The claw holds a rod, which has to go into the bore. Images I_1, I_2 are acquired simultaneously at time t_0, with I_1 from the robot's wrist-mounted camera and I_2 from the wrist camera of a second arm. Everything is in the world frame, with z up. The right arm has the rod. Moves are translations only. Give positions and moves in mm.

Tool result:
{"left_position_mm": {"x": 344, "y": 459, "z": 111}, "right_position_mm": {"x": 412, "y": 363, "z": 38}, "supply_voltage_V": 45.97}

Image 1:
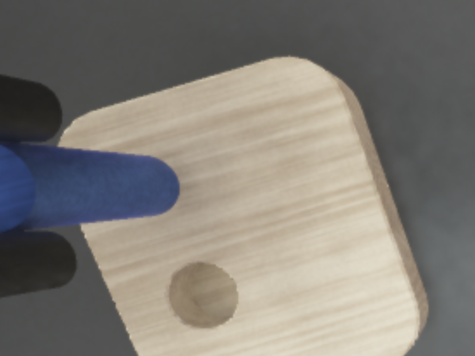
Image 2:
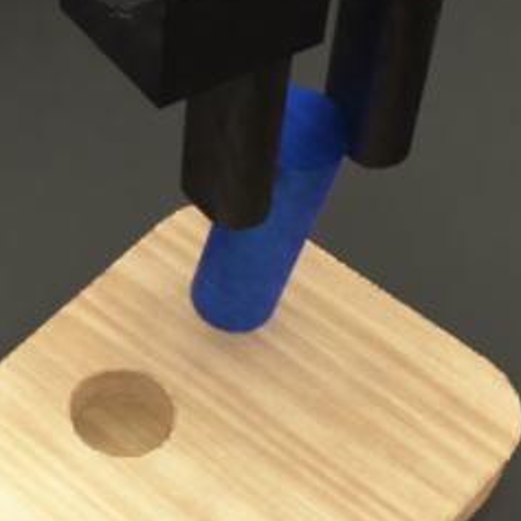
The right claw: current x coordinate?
412 mm
